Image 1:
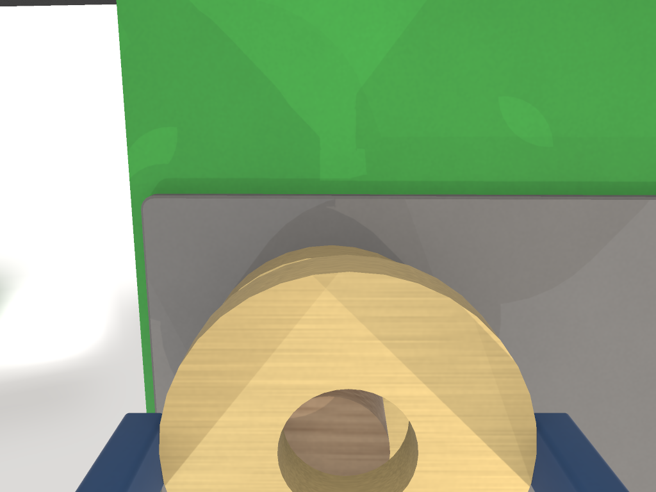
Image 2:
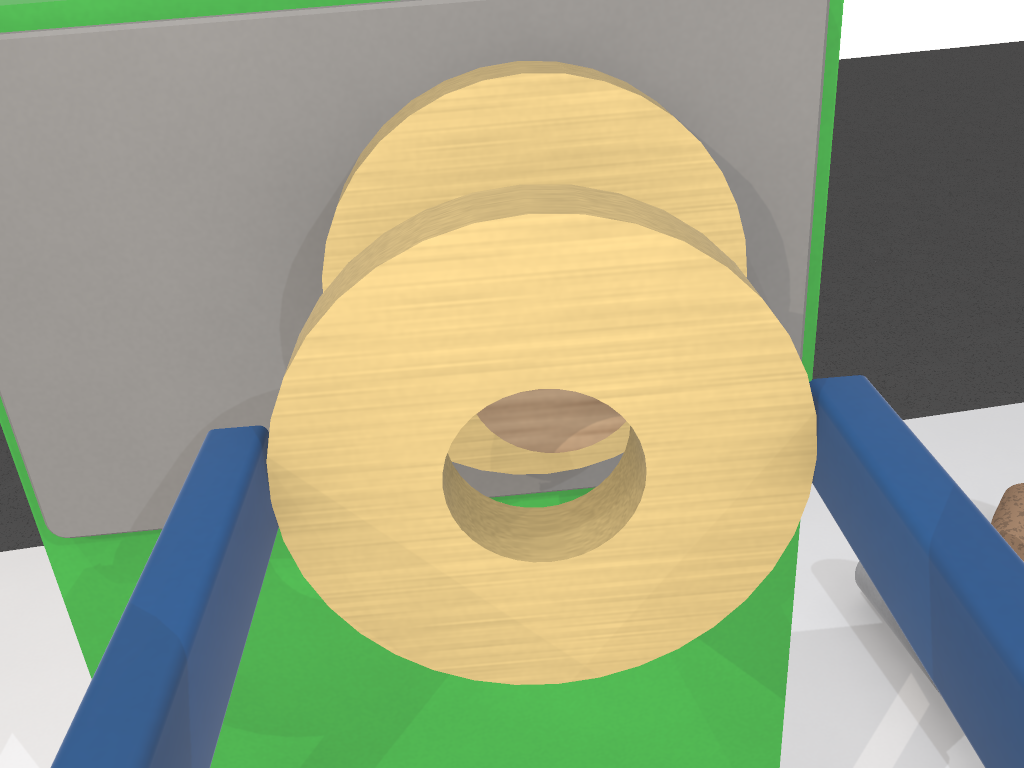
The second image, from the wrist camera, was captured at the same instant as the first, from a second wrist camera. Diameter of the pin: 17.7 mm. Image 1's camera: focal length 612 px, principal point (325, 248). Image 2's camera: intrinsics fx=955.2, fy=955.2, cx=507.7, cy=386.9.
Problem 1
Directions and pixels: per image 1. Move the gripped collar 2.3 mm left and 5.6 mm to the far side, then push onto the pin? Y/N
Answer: Yes. It's already straight, so go ahead.
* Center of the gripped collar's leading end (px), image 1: (345, 419)
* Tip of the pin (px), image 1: (329, 452)
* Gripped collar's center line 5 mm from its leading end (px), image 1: (346, 437)
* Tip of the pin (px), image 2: (557, 372)
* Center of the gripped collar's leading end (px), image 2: (537, 429)
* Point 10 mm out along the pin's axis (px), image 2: (571, 423)
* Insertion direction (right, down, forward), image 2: [-0.07, -0.45, 0.89]
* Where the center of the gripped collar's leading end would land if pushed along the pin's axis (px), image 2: (536, 426)
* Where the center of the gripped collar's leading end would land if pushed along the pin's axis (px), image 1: (345, 417)
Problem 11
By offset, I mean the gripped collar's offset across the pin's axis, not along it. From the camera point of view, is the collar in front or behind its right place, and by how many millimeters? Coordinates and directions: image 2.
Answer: Behind, 5.2 mm
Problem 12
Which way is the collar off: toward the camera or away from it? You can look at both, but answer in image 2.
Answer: Away from the camera, 5.2 mm.
